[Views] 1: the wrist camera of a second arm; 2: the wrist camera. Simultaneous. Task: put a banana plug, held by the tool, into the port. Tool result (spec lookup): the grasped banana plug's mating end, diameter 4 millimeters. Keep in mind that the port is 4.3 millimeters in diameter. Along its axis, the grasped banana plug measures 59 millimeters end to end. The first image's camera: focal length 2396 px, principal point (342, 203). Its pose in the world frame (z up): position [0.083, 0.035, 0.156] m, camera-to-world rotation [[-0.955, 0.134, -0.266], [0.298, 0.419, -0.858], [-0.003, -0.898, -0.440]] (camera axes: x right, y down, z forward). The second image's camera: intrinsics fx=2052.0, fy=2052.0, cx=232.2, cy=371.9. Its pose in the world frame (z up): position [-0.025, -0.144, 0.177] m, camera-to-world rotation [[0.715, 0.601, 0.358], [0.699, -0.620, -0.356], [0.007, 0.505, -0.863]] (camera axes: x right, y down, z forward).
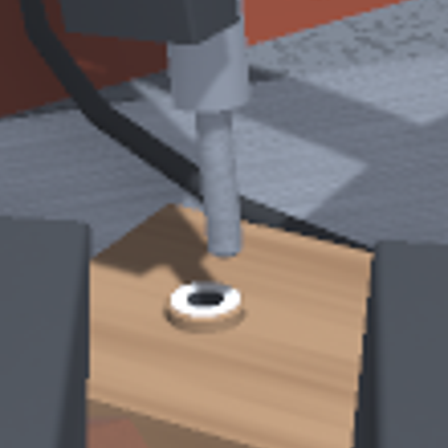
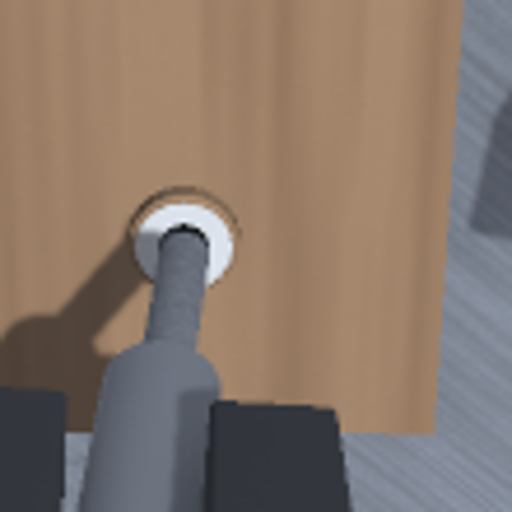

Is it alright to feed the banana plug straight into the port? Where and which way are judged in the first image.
No. Swing the banana plug's back end 4 degrees to the right and 8 degrees toward the viewer, pivoting on its tip. Move the banana plug 3 mm to the left and 2 mm away from the viewer. Then push it straight in.
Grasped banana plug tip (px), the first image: (226, 253)
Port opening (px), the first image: (205, 299)
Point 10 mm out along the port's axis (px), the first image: (202, 221)
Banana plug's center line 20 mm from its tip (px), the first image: (210, 83)
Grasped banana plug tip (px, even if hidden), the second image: (185, 249)
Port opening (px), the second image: (183, 247)
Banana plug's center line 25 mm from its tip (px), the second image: (152, 450)
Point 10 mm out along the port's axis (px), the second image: (182, 304)
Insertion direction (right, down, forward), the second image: [-0.01, -0.50, 0.86]
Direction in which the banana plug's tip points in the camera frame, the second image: [0.07, -0.61, 0.79]
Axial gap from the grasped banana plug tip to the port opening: 7 mm
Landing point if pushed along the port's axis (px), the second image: (186, 212)
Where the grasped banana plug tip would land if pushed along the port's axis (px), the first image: (227, 306)
